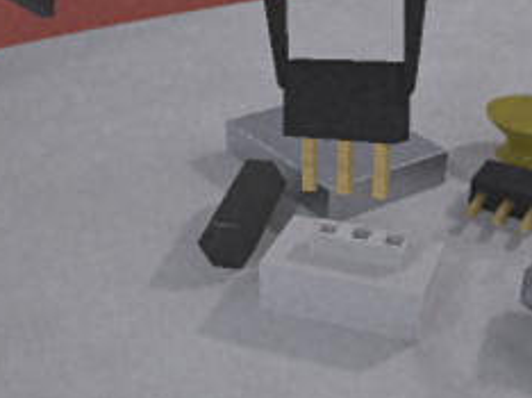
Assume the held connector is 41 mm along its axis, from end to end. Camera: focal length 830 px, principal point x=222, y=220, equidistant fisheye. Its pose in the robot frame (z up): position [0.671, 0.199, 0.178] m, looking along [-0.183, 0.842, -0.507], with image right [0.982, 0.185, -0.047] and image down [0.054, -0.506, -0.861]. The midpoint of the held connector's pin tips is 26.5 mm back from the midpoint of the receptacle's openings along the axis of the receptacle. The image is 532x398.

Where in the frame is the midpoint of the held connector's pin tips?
x=344, y=193
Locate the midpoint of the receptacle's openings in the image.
x=360, y=233
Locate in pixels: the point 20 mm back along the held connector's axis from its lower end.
x=345, y=129
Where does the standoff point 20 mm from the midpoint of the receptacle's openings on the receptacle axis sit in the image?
x=362, y=182
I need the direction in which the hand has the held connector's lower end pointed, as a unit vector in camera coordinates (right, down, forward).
[0.00, 0.98, 0.21]
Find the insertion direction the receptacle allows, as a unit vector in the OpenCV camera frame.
[0.05, 0.86, 0.51]
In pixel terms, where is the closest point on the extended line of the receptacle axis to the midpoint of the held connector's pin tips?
x=363, y=164
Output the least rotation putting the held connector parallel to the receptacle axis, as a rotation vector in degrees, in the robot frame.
[19, 1, 0]
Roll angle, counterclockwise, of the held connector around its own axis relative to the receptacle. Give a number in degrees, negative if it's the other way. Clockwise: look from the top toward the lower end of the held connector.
-6
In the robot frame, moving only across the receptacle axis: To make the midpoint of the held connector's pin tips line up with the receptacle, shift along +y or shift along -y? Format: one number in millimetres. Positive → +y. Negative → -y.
20
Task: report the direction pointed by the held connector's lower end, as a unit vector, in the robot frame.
[0.01, -0.32, -0.95]
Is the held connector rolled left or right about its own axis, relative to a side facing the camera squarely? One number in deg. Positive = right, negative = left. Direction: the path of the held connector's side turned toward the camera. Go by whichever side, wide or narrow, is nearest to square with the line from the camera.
-23
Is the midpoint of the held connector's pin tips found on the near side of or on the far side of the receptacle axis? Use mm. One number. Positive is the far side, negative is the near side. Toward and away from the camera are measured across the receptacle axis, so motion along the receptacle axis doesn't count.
-20
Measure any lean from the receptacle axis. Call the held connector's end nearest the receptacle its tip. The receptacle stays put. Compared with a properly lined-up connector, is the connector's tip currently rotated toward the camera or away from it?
The tip is rotated 19° toward the camera.
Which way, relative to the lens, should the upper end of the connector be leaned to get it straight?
Toward the lens
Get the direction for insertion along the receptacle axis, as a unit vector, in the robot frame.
[0.00, 0.00, -1.00]
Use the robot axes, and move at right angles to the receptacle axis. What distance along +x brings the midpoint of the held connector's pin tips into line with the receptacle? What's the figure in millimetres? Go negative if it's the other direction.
5
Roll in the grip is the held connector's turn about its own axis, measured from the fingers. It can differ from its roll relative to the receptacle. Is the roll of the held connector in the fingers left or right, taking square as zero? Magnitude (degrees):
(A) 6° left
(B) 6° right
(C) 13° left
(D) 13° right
A
